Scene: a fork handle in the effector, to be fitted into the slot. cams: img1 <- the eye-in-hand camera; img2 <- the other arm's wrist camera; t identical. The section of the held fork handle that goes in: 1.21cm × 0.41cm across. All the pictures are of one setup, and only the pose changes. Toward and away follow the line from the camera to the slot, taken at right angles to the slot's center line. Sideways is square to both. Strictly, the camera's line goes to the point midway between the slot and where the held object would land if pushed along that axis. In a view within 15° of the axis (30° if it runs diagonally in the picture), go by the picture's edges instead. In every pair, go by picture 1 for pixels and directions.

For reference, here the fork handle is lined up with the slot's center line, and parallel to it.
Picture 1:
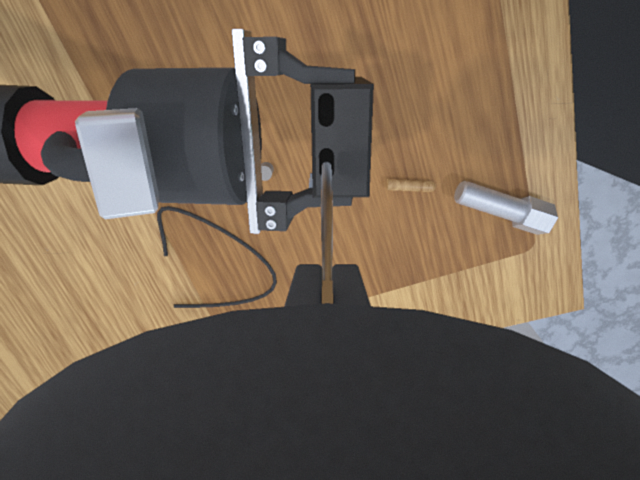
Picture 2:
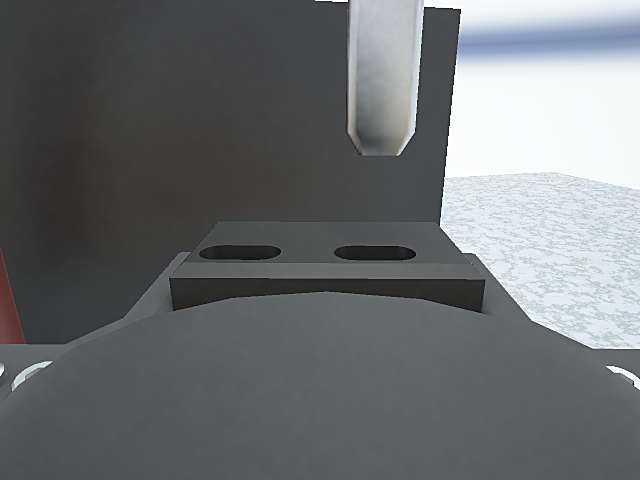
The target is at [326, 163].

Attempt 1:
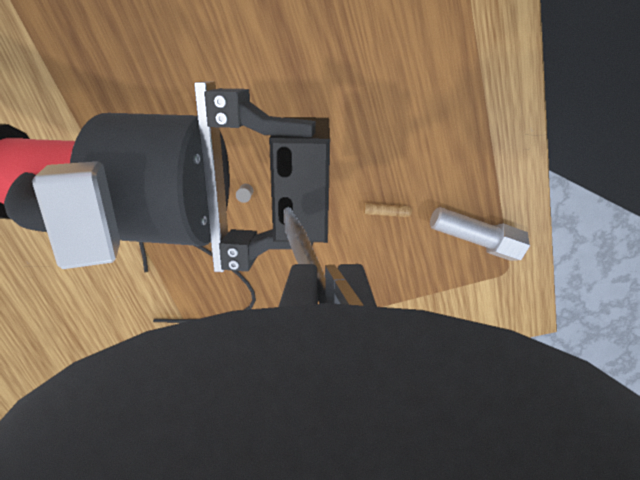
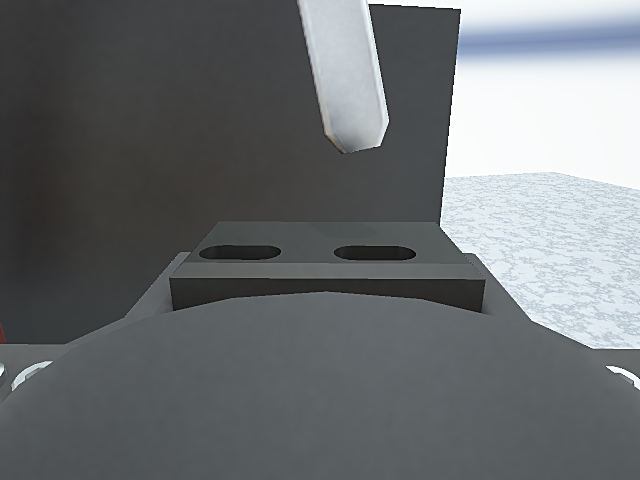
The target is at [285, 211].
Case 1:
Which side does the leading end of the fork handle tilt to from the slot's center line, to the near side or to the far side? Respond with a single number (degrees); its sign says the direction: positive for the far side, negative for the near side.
14

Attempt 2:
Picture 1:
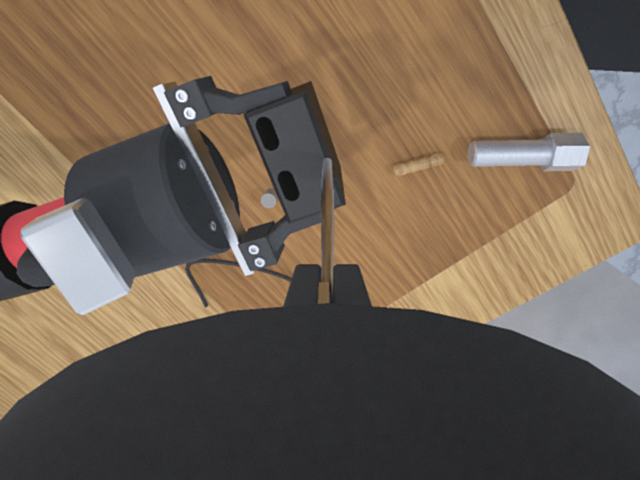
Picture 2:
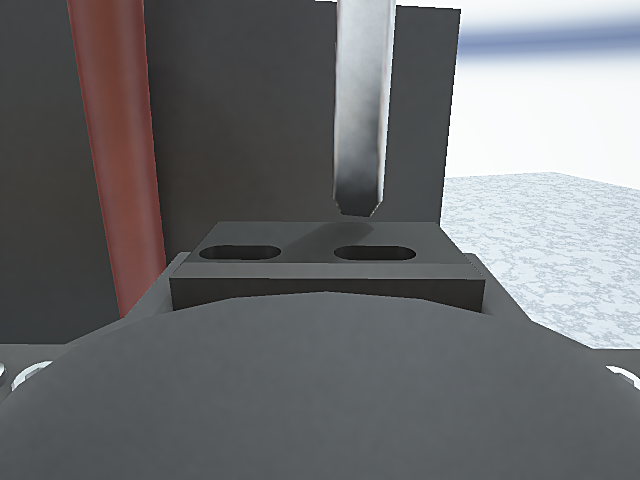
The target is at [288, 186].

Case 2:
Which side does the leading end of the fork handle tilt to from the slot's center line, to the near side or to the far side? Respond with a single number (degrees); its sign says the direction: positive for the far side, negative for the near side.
-1

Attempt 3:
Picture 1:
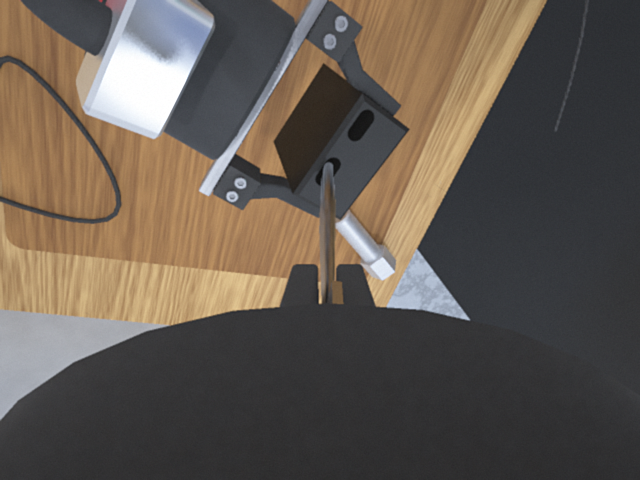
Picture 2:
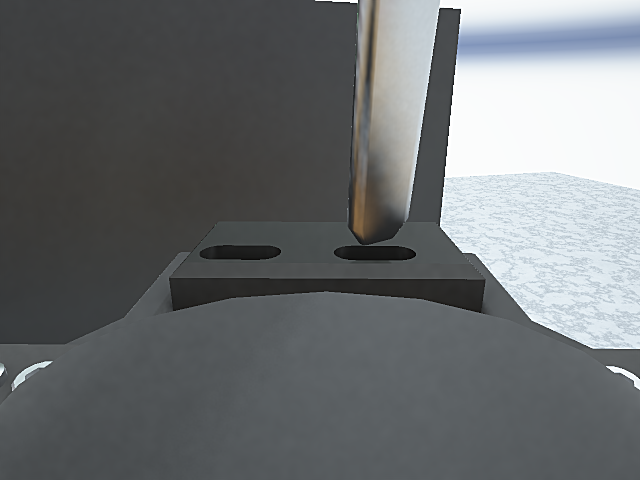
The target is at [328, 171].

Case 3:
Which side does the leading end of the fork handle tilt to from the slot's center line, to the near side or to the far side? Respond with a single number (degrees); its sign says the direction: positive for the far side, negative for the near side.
14

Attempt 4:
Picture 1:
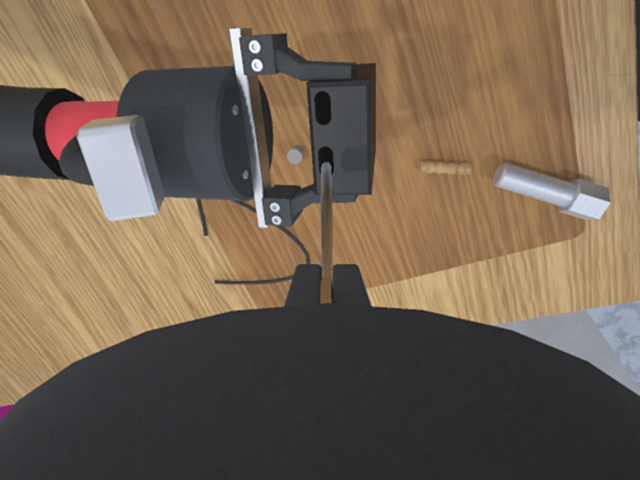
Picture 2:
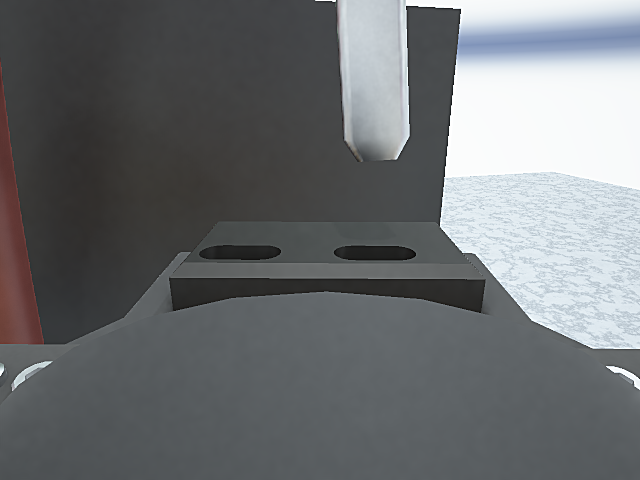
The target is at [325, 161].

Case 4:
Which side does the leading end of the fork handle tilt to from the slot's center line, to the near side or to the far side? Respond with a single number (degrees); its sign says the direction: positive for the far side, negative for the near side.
7
